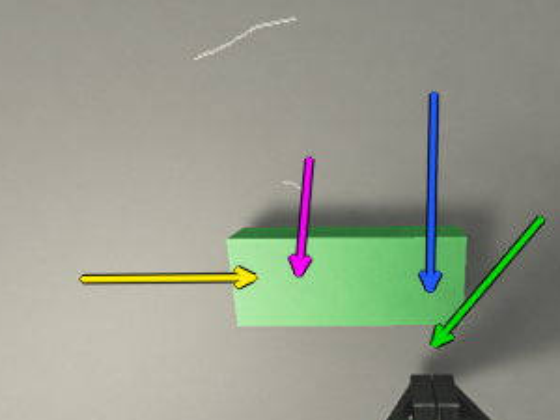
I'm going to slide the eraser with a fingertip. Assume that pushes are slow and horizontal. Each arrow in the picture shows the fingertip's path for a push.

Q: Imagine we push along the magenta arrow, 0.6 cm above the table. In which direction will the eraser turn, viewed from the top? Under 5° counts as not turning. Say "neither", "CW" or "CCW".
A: CCW
